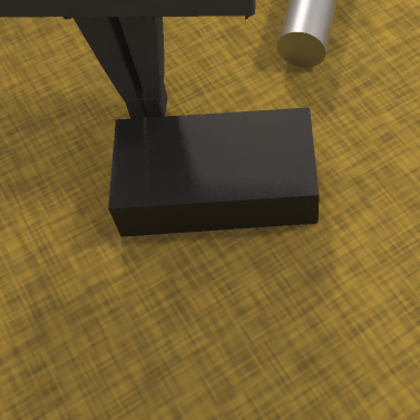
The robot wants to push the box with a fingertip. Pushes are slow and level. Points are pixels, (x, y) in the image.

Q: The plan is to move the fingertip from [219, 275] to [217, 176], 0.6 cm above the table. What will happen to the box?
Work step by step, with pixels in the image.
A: In the image, it goes mostly up.
The center of mass is at [216, 171]. Projected to the push's height, it's at [218, 180].
The push's line passes through the center of mass.
Pushing up, through the center of mass, slides it with almost no turn.
Answer: It slides along with almost no turn.
